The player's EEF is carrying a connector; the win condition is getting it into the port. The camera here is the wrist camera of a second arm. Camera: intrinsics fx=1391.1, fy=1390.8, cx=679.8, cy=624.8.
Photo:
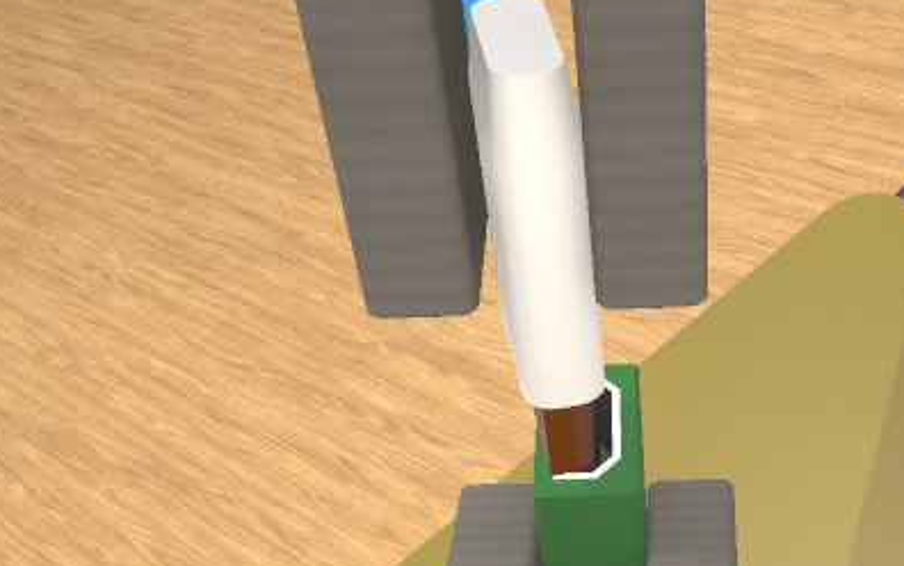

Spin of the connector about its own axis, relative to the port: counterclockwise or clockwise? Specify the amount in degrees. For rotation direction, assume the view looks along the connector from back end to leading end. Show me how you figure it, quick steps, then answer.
Across its leading end, its midline runs from (538, 430) to (584, 423)
Matched to the port, that would run from (538, 427) to (584, 426)
So it's rolled about 11° counterclockwise
Answer: counterclockwise, 11 degrees
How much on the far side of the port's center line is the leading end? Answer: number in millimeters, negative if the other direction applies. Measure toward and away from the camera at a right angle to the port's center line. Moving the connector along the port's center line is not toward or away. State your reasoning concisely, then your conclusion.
Leading end at (561, 427), port at (587, 424)
Gap along the axis ≈ 2.9 mm
Pushed straight in, it lands at (563, 449)
Its miss has a component of 22.6 px towards the camera
Scale that way ≈ 6.56 px/mm
Offset = 22.6 / 6.56 = 3.4 mm
Answer: -3.4
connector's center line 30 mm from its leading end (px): (529, 145)
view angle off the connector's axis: 50 degrees
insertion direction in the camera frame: [0.02, 0.66, 0.75]
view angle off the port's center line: 50 degrees
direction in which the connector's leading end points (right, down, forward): [0.02, 0.66, 0.75]
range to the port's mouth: 14.2 cm
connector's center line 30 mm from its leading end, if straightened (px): (529, 144)
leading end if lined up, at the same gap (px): (585, 402)
